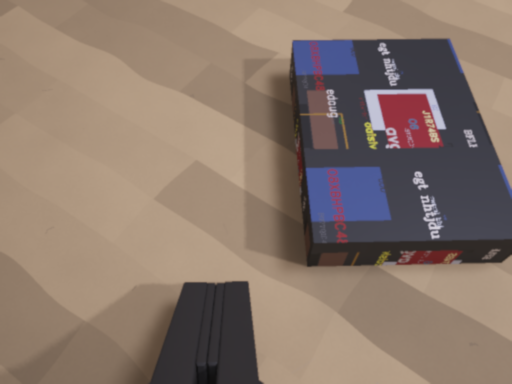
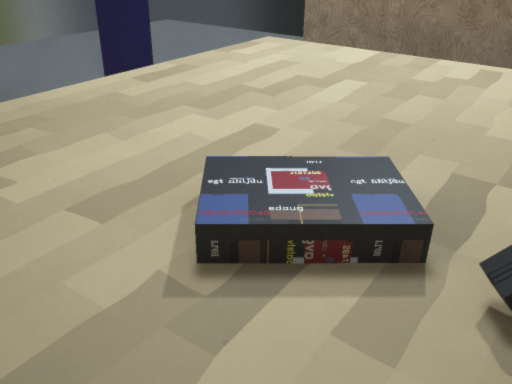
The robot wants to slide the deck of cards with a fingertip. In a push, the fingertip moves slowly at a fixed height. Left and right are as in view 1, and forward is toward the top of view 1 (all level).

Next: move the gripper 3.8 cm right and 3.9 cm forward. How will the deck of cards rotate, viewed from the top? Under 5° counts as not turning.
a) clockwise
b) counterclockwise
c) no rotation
b

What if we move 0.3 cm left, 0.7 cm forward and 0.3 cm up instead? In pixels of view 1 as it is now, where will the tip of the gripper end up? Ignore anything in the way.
(205, 269)
